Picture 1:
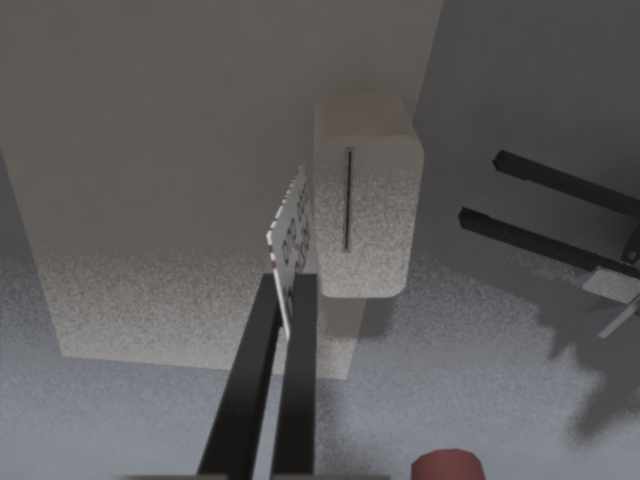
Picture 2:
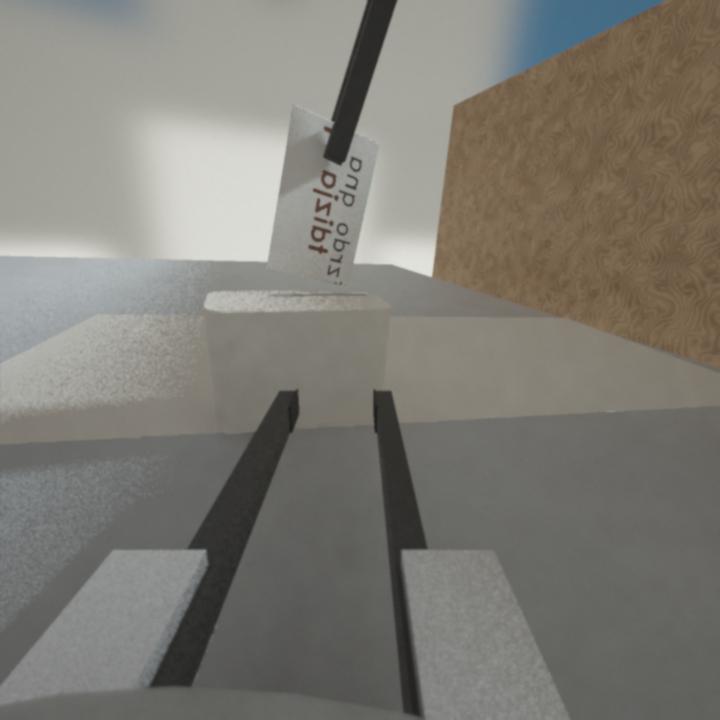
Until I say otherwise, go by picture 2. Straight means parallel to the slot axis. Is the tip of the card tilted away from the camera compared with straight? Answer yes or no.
no
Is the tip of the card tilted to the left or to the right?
The tip is tilted to the left.
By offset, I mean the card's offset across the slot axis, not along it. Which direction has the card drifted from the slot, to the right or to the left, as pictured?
It has drifted to the left.
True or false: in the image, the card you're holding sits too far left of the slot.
True
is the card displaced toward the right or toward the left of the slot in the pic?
toward the left
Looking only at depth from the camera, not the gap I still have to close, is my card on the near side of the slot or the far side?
It's on the far side.
